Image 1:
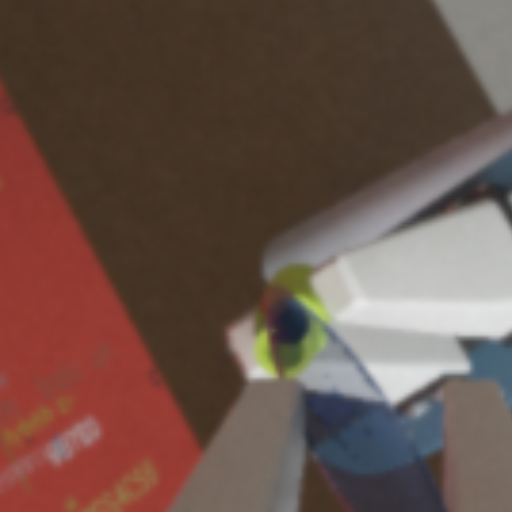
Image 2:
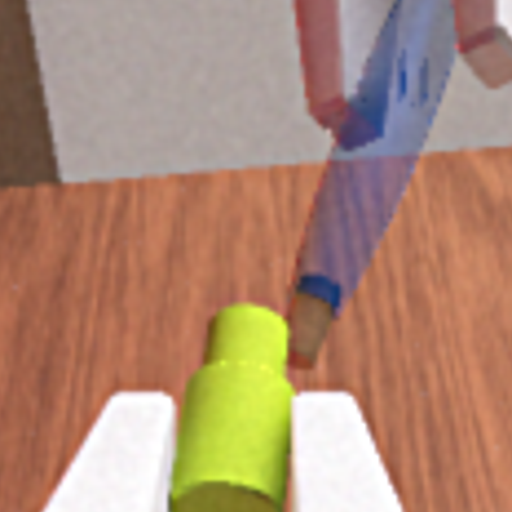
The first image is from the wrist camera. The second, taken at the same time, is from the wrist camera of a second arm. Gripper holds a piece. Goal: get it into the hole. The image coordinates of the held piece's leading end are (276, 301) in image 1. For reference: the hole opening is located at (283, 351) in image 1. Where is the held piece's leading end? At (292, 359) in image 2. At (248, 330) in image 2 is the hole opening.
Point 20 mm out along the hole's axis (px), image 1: (265, 409)
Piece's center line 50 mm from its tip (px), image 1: (367, 453)
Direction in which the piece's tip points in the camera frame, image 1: [-0.30, -0.20, 0.93]
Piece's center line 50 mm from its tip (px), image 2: (417, 46)
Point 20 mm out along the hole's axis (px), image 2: (263, 203)
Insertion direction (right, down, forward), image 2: [-0.09, 0.68, -0.73]
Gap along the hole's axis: 0.2 cm
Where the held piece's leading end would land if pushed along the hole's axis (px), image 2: (290, 373)
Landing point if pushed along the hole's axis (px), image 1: (278, 296)
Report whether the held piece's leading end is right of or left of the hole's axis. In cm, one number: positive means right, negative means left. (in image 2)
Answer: +0.6
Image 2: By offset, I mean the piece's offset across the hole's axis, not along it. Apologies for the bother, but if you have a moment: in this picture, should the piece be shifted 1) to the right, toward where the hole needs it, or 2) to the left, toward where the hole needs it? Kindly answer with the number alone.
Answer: 2
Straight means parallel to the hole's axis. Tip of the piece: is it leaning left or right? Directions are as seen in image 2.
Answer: Left.
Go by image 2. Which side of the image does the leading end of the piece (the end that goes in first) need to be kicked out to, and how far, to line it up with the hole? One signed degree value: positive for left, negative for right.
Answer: -15°
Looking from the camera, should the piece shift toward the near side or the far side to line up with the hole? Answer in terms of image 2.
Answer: Near side
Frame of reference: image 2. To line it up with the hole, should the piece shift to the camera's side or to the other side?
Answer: the camera's side
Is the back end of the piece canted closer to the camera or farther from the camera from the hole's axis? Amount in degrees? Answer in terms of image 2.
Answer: Closer, 13 deg
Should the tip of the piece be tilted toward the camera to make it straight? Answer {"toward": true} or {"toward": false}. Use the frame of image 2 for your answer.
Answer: {"toward": true}
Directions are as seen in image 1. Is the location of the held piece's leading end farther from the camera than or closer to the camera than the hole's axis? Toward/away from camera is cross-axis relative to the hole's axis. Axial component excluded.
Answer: Closer
